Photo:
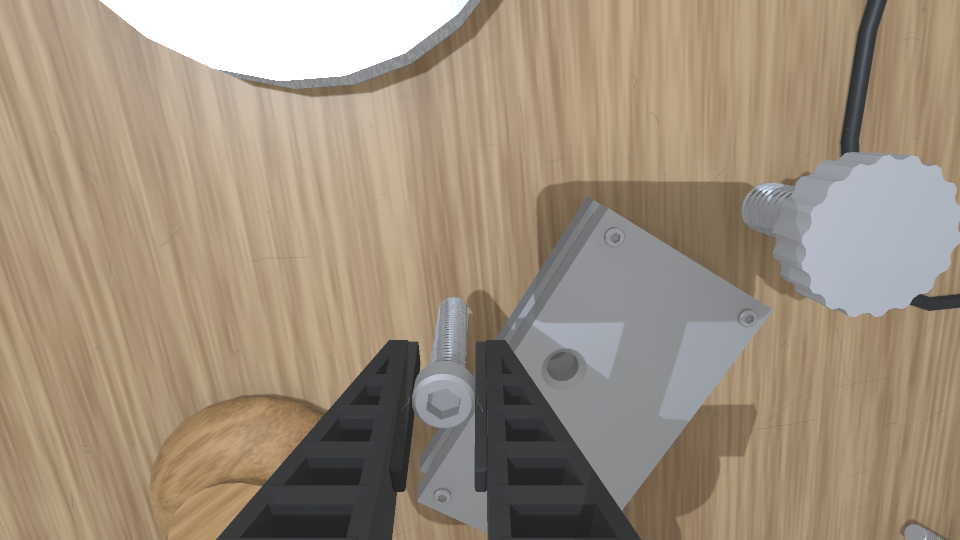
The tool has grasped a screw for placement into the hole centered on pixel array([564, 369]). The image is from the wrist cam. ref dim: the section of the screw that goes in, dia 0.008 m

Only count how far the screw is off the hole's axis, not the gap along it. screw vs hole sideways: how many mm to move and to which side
24.4 mm, right
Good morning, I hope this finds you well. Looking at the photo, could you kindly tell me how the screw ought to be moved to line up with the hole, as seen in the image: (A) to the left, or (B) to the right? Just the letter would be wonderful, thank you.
B
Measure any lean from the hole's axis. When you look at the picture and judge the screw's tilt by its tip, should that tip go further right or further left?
The tip should go further left.
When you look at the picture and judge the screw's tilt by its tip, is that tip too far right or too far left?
The tip is too far right.
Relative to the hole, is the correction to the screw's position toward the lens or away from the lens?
Away from the lens
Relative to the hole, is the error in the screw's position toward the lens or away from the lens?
Toward the lens
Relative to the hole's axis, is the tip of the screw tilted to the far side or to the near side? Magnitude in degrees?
Near side, 4°
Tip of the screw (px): (453, 309)
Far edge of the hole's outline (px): (567, 383)
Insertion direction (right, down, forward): [-0.06, -0.26, 0.96]
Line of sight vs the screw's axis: 25°
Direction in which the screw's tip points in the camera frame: [0.00, -0.34, 0.94]
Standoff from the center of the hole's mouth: 0.5 mm
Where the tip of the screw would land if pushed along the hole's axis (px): (453, 309)
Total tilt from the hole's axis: 6°
